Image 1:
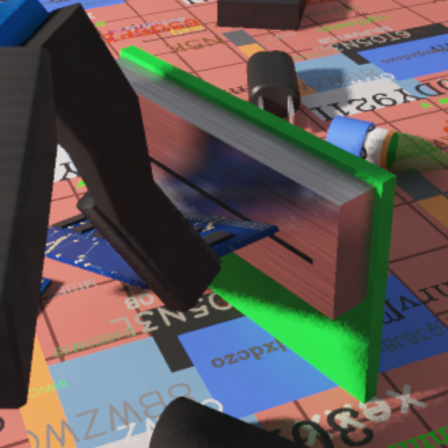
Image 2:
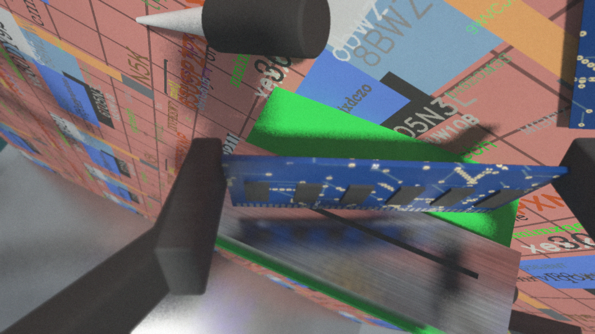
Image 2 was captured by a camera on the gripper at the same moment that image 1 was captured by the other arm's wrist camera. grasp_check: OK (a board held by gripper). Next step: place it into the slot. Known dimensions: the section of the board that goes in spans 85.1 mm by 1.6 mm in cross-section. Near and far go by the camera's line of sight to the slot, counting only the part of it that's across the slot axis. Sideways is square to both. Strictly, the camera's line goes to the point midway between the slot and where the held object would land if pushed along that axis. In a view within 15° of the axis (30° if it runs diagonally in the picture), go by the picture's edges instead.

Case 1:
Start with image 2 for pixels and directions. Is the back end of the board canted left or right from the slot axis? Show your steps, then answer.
Leading end at (363, 207)
30 mm back along its center line: (391, 175)
If it were straight, that would be at (385, 171)
The difference has a component of 7.8 px right
At about 3.97 px/mm, that's 7.8 / 3.97 = 2.0 mm
Its back end leans asin(2.0 / 30) = 4° that way, so its leading end points left
Final answer: Right
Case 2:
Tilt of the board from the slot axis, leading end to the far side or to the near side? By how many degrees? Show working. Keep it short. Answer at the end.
If it were straight, the board would be seen about 22° from end-on
It's seen about 21° from end-on
Its back end leans 22 - 21 = 1° to the near side, so its leading end points to the far side
Final answer: Far side, 1 degree
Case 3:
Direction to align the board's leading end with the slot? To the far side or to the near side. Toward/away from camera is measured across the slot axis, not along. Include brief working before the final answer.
Image 2: leading end at (363, 207), slot at (354, 225)
Image 1: leading end at (186, 213), slot at (203, 192)
Let g be the gap along the axis, d the offset away from image 2's camera, and s the offset to the right in image 2
s ≈ -0.5 mm
In image 2 it looks 6.4 mm out along the axis: 0.32 g + 0.95 d + 0.01 s = 6.4
In image 1 it looks 6.9 mm out along the axis: 0.85 g + 0.4 d + 0.34 s = 6.9
Solving: g = 6.1 mm, d = 4.7 mm
Final answer: Near side
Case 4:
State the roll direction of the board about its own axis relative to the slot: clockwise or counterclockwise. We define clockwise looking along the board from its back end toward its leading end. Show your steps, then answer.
Across its leading end, its midline runs from (239, 204) to (481, 210)
Matched to the slot, that would run from (251, 159) to (480, 258)
So it's rolled about 23° counterclockwise
Final answer: Counterclockwise
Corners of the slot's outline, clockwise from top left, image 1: (119, 136), (308, 256), (308, 262), (120, 142)
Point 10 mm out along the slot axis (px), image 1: (175, 205)
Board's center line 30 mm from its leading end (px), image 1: (94, 250)
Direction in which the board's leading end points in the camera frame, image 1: [0.83, -0.27, 0.48]
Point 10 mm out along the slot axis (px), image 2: (359, 216)
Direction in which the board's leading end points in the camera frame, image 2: [-0.08, 0.37, 0.92]
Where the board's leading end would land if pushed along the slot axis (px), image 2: (360, 213)
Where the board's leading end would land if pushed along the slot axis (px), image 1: (202, 205)
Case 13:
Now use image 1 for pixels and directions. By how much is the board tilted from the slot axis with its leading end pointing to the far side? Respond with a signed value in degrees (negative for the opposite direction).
-2
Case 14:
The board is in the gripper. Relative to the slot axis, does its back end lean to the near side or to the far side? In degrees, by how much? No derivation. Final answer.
Far side, 2 degrees
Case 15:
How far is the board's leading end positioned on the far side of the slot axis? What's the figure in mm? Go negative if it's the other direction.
3.3
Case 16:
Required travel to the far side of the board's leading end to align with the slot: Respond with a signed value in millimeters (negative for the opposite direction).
-3.3
